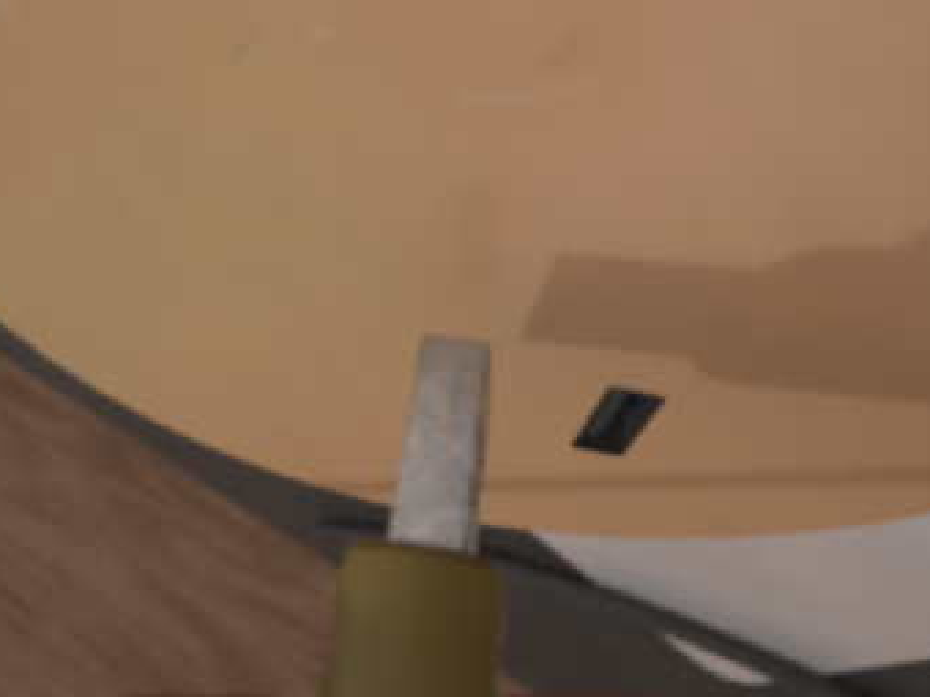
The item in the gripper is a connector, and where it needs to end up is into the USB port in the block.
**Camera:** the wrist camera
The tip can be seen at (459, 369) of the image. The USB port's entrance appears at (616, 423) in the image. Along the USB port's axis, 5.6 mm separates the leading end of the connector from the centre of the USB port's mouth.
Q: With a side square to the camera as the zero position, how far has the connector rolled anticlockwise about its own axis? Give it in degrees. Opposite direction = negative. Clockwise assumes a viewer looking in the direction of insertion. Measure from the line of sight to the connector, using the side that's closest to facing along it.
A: 5
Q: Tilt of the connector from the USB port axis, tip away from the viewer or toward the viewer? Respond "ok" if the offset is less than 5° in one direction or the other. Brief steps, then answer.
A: Tip at (459, 369)
10 mm back along its center line: (437, 533)
If it were straight, that would be at (440, 526)
The difference has a component of 9.0 px away from the viewer
At about 6.18 px/mm, that's 9.0 / 6.18 = 1.5 mm
Its back end leans asin(1.5 / 10) = 9° that way, so its tip points toward the viewer
So: toward
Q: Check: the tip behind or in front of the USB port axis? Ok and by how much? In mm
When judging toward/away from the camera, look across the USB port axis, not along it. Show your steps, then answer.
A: Tip at (459, 369), USB port at (616, 423)
Gap along the axis ≈ 5.6 mm
Pushed straight in, it lands at (468, 298)
Its miss has a component of 111.0 px toward the viewer
Scale that way ≈ 6.19 px/mm
Offset = 111.0 / 6.19 = 17.9 mm
So: 17.9 mm in front
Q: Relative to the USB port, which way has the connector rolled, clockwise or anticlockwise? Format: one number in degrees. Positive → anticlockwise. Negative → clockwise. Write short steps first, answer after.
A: Across its tip, its midline runs from (427, 365) to (491, 373)
Matched to the USB port, that would run from (427, 363) to (490, 376)
So it's rolled about 12° anticlockwise
So: 12
